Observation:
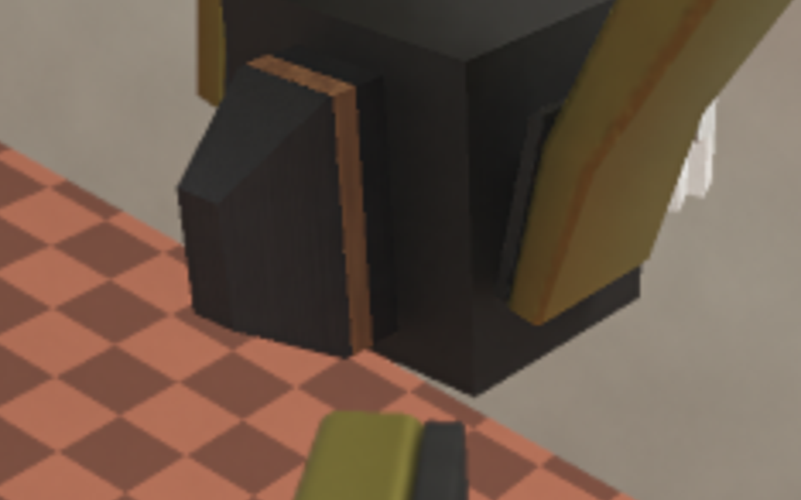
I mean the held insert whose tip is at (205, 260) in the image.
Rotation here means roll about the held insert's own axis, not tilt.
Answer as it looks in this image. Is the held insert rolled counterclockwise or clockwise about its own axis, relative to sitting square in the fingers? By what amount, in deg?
counterclockwise, 14°
